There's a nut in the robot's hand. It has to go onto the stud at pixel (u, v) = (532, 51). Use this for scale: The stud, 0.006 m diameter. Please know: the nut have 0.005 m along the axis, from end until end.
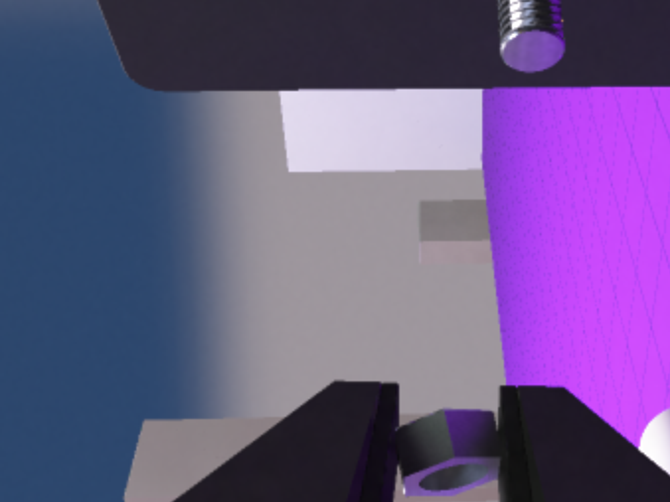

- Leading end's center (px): [442, 428]
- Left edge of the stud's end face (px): [500, 53]
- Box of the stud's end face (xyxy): [500, 29, 564, 72]
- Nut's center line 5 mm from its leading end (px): [453, 476]
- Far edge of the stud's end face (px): [532, 73]
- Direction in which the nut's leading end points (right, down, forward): [-0.22, -0.91, 0.36]
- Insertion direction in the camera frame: [-0.04, -0.93, 0.38]
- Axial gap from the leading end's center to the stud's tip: 28 mm
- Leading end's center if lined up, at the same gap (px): [553, 333]
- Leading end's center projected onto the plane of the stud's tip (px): [435, 182]
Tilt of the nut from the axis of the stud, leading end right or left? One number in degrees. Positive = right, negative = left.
-10
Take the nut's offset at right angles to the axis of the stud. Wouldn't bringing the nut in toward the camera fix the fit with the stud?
Yes
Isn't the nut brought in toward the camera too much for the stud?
No
